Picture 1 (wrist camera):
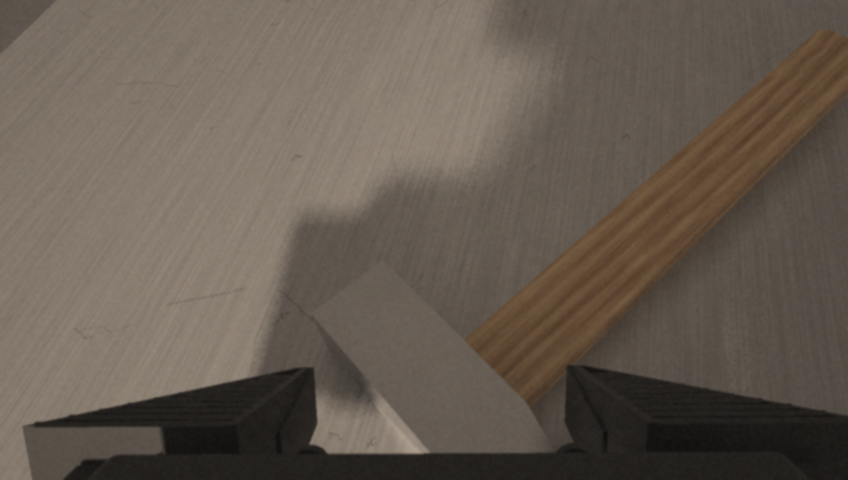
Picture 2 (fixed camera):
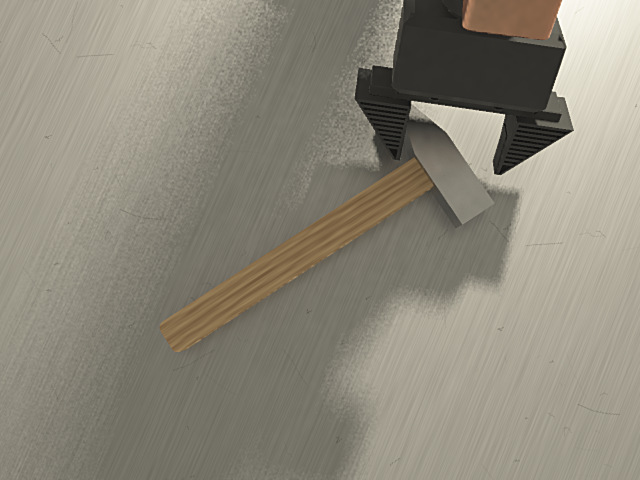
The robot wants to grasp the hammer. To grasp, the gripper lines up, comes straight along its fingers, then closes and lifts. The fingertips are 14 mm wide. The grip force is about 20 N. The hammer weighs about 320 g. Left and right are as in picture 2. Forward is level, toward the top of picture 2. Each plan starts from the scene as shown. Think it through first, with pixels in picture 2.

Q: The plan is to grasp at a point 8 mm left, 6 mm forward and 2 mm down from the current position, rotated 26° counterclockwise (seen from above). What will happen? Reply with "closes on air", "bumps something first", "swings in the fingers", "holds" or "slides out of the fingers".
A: Open fingertips: [387, 165] and [476, 137]
Their height above the table: 22 mm
Way in: clear.
The fingers overlap it by 8 mm from their tips.
Width at the pads: 23 mm
Once gripped, the pads press on it about 10° from head-on.
Weight: about 320 g
Center of mass: [424, 177]
The pads can hold that.
Answer: holds

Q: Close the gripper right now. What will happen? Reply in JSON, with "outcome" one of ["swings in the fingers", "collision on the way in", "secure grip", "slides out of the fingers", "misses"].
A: Open fingertips: [400, 154] and [493, 167]
Their height above the table: 24 mm
Way in: clear.
The fingers overlap it by 5 mm from their tips.
They meet a corner or a slope.
That's too steep for friction to hold.
Answer: {"outcome": "slides out of the fingers"}

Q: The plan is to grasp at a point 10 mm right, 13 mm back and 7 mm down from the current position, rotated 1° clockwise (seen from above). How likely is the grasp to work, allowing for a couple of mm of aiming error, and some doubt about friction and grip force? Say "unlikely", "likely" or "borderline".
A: Open fingertips: [416, 177] and [508, 193]
Their height above the table: 17 mm
Way in: a finger hits the hammer at [420, 150].
Answer: unlikely
